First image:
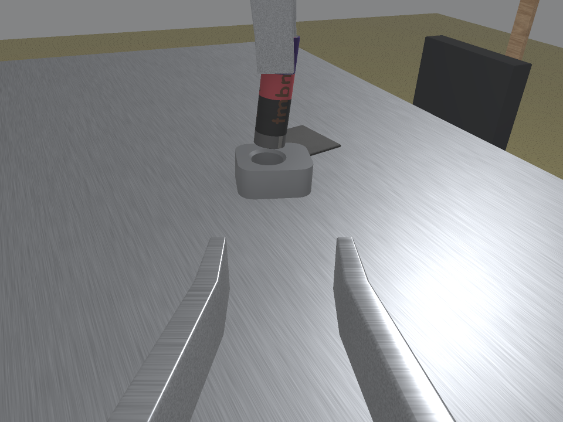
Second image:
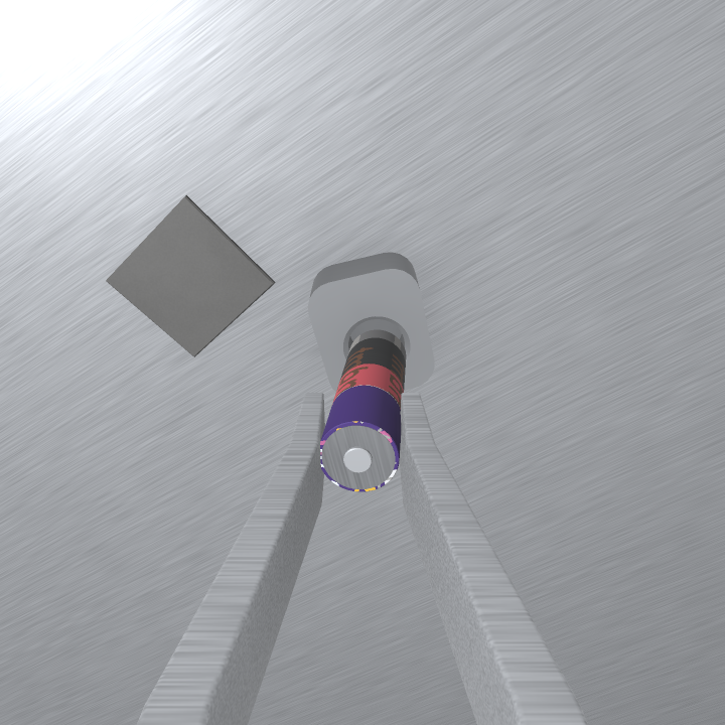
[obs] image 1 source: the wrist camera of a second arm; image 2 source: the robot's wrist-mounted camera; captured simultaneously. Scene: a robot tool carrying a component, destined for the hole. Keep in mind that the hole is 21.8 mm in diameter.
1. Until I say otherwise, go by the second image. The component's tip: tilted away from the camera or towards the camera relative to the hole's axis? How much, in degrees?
away, 5 degrees
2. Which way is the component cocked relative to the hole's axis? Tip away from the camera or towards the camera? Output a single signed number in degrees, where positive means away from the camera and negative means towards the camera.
5
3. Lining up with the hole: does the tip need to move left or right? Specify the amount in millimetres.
left, 0.2 mm
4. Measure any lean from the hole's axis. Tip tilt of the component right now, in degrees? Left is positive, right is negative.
-5°
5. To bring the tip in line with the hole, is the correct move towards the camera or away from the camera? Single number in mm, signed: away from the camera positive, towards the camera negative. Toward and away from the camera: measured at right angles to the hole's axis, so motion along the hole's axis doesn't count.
1.0
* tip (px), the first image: (269, 143)
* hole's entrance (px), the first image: (267, 156)
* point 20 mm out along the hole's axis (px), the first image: (268, 129)
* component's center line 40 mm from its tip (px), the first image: (276, 83)
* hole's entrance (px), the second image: (376, 347)
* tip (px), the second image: (377, 356)
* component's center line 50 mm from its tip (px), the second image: (365, 421)
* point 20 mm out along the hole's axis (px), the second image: (378, 372)
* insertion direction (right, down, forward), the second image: [0.00, -0.45, 0.89]
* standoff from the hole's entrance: 9.7 mm
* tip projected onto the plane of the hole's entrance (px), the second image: (377, 345)
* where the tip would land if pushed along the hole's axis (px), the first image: (268, 156)
